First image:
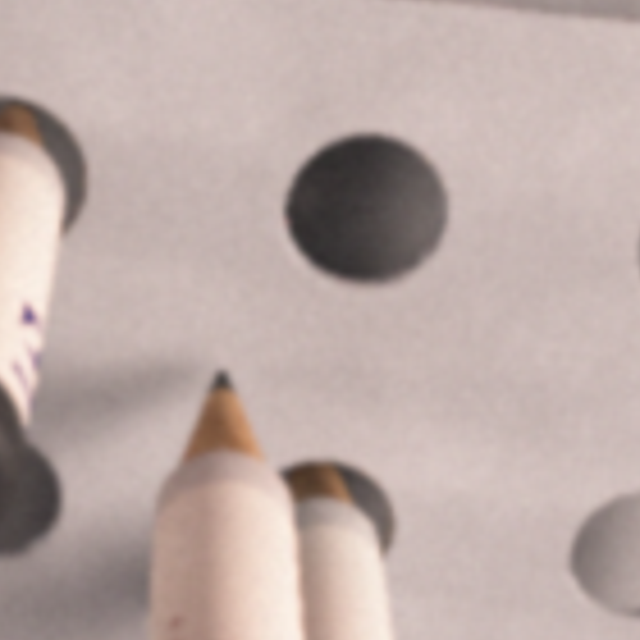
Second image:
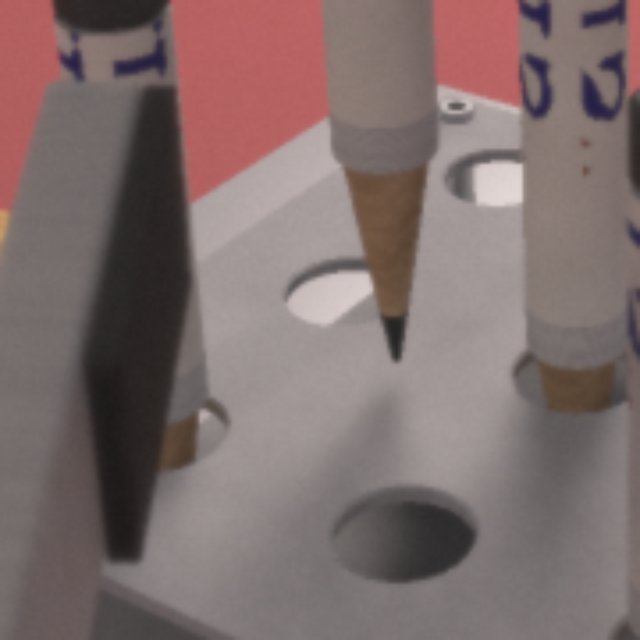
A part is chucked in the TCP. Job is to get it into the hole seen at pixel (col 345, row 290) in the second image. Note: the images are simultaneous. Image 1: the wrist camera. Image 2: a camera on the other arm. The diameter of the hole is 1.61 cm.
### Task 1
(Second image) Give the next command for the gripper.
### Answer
Move the part 5.9 mm to the left and 21.0 mm further from the camera. Then slide it straight in.

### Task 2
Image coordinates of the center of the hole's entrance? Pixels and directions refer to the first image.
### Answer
(363, 213)

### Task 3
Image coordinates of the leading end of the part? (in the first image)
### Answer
(221, 375)

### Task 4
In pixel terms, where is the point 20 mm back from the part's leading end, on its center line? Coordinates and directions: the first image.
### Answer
(222, 464)

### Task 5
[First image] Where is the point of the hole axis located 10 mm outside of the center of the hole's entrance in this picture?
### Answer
(370, 251)

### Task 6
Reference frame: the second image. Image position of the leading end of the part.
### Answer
(396, 359)

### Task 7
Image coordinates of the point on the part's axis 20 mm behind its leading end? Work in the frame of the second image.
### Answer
(389, 218)

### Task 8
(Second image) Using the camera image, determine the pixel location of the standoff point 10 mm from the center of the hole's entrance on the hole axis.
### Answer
(341, 225)

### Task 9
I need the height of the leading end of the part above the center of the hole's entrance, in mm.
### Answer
2.8

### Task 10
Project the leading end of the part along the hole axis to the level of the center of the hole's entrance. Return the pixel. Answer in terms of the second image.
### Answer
(397, 377)

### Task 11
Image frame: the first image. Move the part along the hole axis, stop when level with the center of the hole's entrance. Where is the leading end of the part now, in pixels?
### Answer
(221, 363)

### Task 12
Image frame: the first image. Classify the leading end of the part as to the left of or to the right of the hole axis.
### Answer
left

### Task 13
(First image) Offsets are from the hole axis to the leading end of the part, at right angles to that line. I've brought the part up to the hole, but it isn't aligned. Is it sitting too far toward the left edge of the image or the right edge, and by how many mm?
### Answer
The left edge, 15.8 mm
